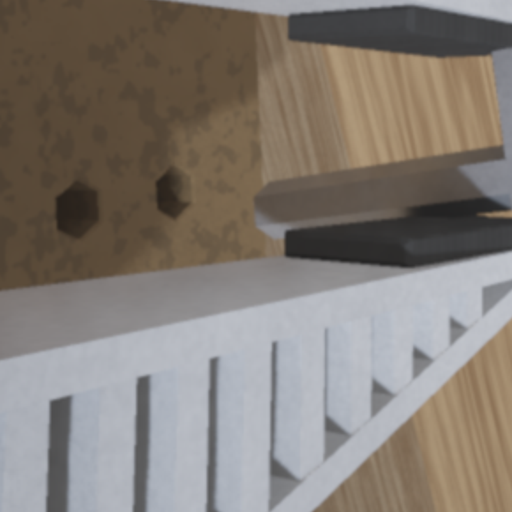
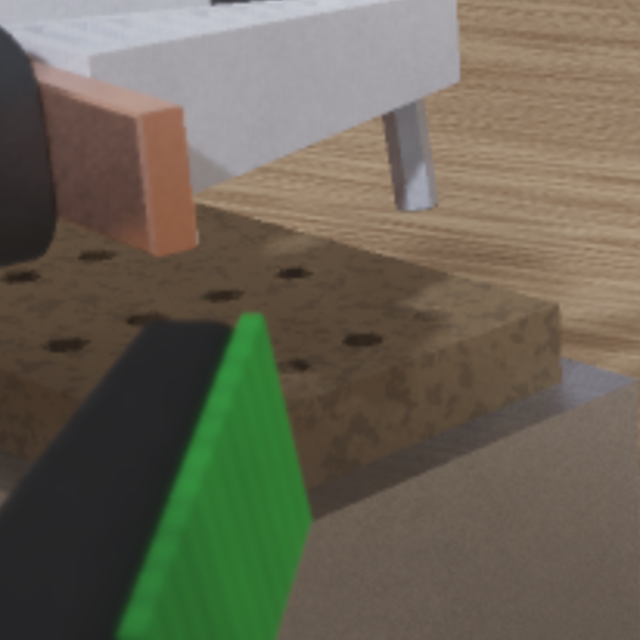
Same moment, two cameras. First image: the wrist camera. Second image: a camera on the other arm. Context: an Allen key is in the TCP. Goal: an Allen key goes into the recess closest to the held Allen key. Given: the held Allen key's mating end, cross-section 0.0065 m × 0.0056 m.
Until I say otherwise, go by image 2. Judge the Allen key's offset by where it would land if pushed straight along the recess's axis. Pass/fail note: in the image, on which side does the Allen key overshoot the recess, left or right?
Left
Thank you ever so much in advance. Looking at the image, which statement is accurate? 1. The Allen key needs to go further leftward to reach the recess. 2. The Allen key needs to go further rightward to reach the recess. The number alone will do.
2
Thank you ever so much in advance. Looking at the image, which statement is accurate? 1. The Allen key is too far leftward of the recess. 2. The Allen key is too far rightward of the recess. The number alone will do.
1
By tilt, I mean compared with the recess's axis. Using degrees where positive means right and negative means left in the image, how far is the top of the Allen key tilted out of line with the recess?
-5.1°
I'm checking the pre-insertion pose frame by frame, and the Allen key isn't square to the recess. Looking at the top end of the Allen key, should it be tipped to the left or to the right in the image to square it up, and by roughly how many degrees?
To the right, about 5.1°
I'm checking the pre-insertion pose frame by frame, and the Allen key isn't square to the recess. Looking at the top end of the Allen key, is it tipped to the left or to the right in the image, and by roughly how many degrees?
To the left, about 5.1°
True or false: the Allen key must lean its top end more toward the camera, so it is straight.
True
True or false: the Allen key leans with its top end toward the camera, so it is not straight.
False
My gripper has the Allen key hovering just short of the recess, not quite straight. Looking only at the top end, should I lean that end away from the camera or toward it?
Toward the camera.
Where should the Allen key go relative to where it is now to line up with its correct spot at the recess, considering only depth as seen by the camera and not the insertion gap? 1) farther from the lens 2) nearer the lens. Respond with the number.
1
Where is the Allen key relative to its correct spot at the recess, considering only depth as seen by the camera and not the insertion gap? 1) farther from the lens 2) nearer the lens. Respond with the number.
2
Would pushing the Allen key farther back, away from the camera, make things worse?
No
